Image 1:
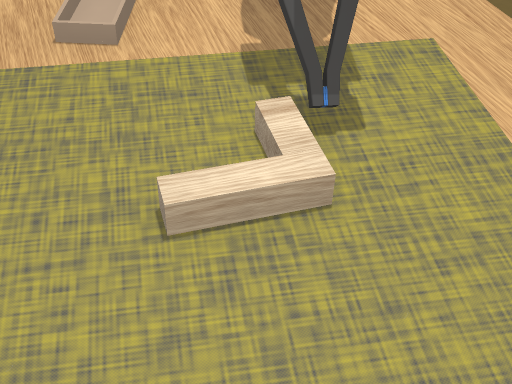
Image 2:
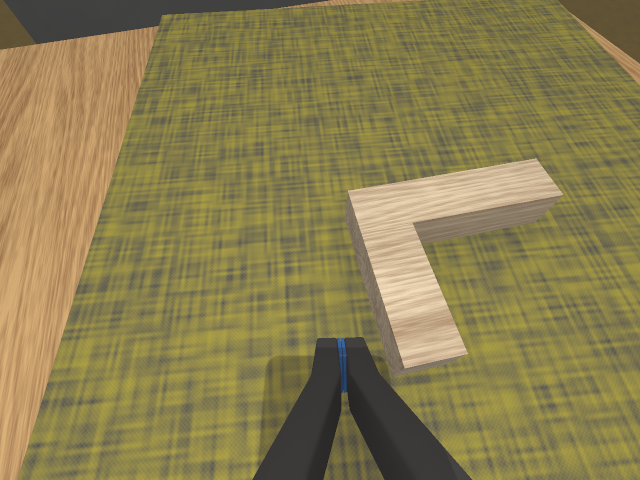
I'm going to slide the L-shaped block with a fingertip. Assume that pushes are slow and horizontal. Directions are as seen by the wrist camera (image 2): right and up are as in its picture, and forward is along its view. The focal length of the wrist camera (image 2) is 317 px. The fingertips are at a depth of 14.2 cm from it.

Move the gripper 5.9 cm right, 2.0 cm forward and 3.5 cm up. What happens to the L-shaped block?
It slides, and turns counterclockwise by about 25° (seen from above).
